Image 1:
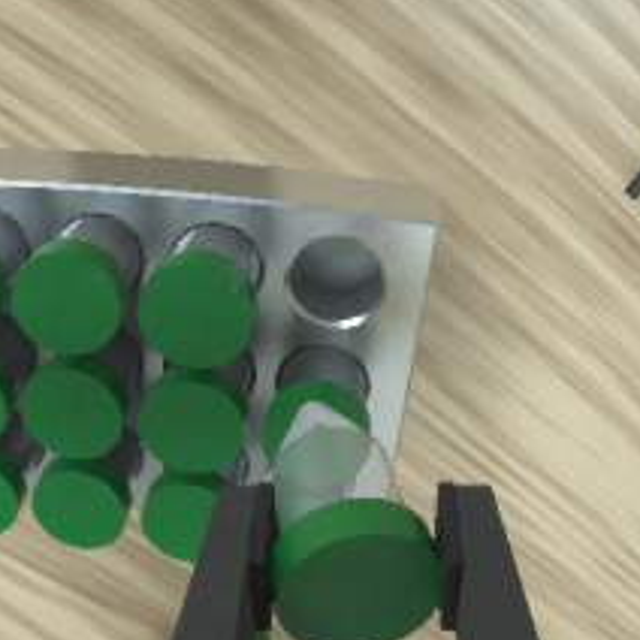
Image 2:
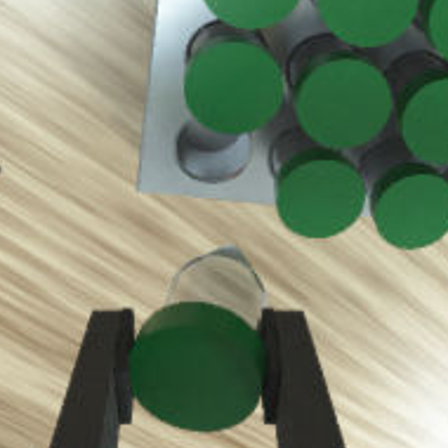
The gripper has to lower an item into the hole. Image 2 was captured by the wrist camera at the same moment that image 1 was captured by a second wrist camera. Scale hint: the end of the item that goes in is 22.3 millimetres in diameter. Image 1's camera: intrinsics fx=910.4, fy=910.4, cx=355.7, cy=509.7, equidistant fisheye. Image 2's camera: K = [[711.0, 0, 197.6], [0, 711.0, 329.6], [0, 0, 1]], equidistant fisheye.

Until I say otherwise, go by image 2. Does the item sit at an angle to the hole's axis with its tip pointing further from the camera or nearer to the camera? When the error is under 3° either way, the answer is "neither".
Further

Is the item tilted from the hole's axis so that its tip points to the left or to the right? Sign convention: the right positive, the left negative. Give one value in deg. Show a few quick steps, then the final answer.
Tip at [231, 254]
30 mm back along its center line: [210, 324]
If it were straight, that would be at [240, 332]
The difference has a component of 29.1 px to the left
At about 4.69 px/mm, that's 29.1 / 4.69 = 6.2 mm
Its tail end leans asin(6.2 / 30) = 12° that way, so its tip points to the right
=> 12

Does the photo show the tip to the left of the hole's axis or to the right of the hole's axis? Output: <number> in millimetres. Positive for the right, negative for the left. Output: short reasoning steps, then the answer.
Tip at [231, 254], hole at [213, 148]
Gap along the axis ≈ 61.2 mm
Pushed straight in, it lands at [218, 148]
Its miss has a component of 4.7 px to the right
Scale that way ≈ 3.13 px/mm
Offset = 4.7 / 3.13 = 1.5 mm
=> 1.5
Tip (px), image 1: [312, 413]
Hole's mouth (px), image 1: [335, 282]
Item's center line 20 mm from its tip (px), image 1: [330, 478]
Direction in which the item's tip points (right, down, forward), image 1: [-0.19, -0.66, 0.73]
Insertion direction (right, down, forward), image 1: [0.03, -0.62, 0.78]
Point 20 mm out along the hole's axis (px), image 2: [216, 176]
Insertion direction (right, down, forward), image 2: [-0.03, -0.64, 0.77]
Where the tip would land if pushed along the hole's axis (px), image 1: [329, 282]
